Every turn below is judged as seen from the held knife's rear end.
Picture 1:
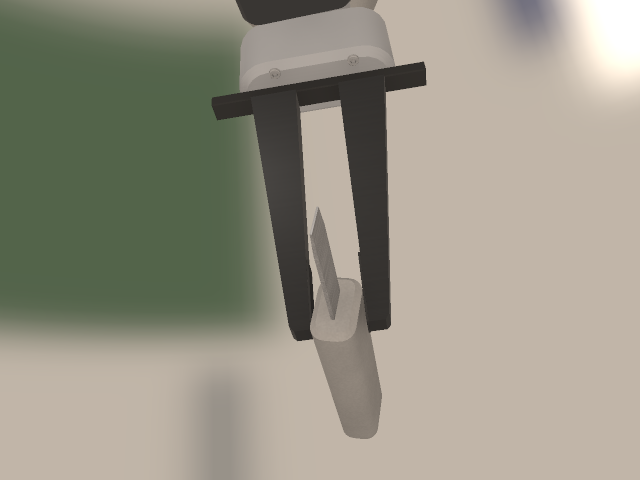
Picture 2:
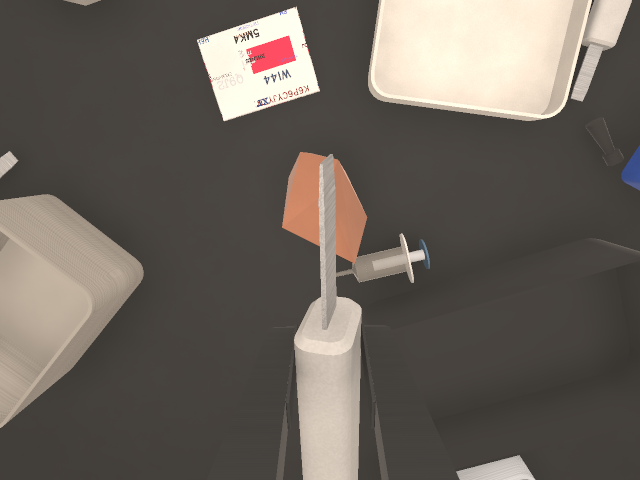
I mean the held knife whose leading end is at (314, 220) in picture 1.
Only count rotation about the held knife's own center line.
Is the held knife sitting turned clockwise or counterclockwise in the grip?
counterclockwise
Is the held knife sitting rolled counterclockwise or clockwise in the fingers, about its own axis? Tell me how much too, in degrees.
14° counterclockwise
